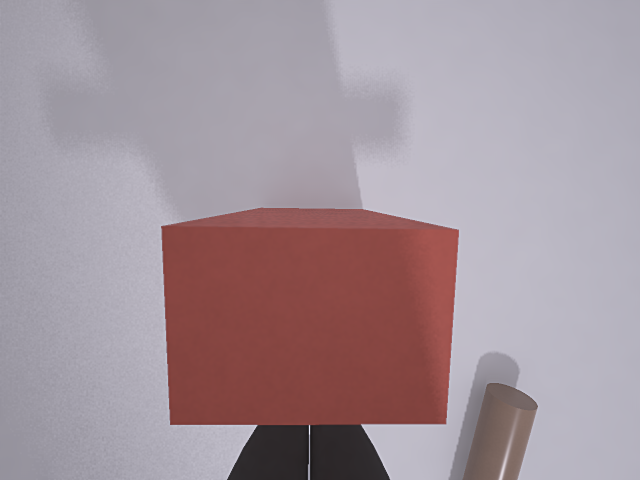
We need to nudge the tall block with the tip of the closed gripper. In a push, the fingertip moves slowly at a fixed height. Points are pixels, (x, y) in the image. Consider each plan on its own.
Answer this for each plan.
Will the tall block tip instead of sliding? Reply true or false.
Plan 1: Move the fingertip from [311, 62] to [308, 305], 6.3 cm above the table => true
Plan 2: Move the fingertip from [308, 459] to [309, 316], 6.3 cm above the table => true
